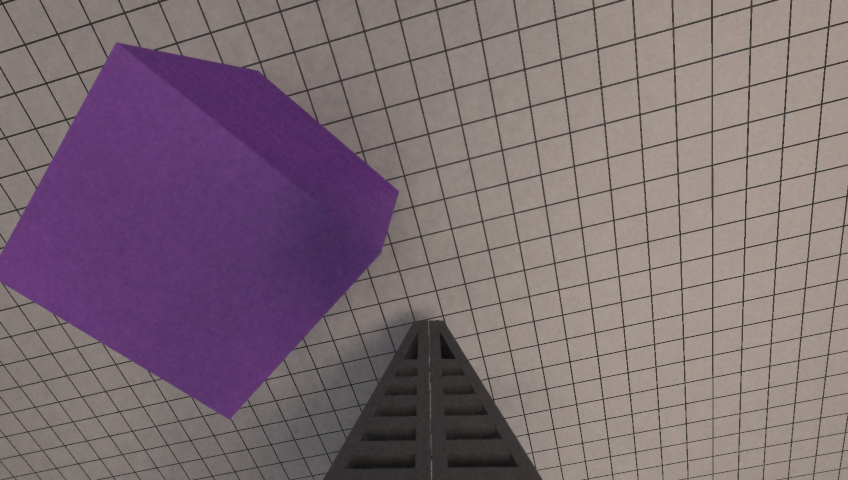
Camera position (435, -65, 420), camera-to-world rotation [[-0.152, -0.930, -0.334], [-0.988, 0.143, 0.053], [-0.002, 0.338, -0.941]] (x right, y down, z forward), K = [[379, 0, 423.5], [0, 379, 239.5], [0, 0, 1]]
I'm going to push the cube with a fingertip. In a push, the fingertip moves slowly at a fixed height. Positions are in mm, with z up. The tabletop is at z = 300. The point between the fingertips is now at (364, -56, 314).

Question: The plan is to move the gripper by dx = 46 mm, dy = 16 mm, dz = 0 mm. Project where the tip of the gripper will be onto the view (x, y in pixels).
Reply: (350, 211)

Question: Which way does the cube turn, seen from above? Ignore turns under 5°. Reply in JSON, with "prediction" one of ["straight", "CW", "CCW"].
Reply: {"prediction": "CCW"}

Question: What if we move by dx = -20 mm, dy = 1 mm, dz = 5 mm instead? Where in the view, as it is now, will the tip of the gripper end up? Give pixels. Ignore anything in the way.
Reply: (434, 395)
